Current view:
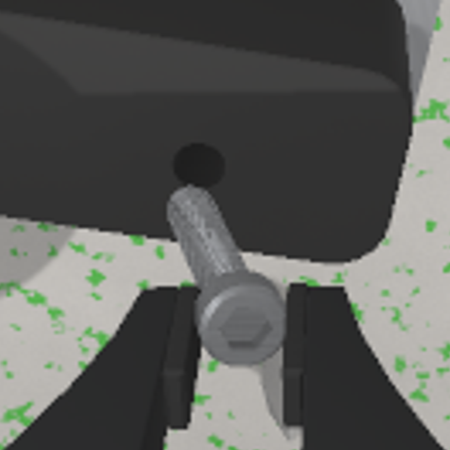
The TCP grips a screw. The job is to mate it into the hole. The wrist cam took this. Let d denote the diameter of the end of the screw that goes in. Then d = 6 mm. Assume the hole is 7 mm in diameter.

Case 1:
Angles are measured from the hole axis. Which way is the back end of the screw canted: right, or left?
It's canted right.
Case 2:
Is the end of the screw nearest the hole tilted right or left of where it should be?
left
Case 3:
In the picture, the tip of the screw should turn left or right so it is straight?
right
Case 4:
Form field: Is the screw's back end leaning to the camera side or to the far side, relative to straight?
The back end leans 15° to the camera side.
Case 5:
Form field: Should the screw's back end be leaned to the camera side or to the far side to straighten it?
The back end should be leaned 15° to the far side.
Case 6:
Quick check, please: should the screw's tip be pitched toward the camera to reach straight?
Yes
